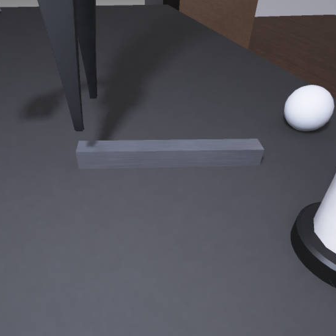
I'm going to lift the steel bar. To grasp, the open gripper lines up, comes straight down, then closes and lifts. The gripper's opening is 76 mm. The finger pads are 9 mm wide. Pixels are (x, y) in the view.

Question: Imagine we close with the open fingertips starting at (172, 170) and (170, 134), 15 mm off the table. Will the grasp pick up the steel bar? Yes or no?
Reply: Yes
